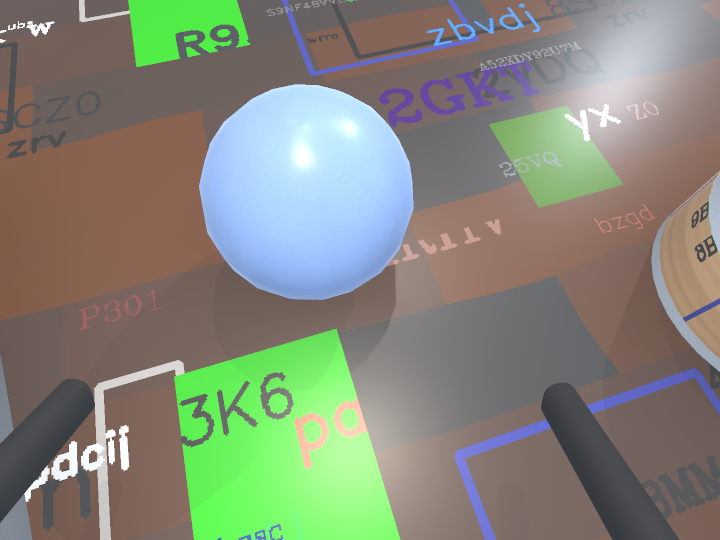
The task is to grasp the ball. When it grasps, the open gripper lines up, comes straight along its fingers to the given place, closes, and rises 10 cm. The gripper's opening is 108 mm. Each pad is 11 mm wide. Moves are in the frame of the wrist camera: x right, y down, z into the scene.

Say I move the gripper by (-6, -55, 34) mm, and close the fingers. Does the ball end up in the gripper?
Yes.
